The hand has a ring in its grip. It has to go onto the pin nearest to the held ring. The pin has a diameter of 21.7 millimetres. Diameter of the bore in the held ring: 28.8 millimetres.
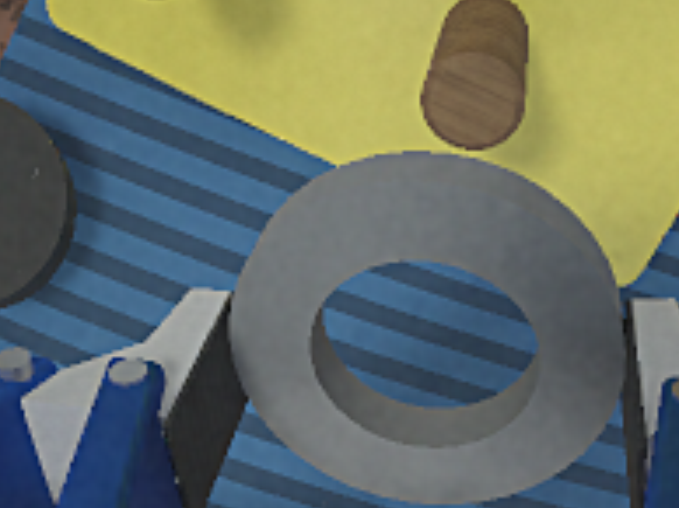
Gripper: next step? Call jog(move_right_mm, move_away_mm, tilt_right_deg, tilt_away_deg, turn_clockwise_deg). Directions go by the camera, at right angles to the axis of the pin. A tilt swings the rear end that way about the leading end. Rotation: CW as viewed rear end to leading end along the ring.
jog(0.3, 1.2, 0, -1, 0)
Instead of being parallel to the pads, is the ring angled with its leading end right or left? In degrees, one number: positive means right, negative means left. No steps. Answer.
0
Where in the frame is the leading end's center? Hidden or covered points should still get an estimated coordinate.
(431, 322)
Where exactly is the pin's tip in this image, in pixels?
(472, 105)
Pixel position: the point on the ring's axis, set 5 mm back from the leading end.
(427, 344)
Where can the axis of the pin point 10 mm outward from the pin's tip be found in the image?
(468, 124)
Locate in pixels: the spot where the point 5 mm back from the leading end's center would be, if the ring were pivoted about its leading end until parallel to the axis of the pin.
(427, 343)
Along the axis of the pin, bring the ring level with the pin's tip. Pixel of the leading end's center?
(471, 100)
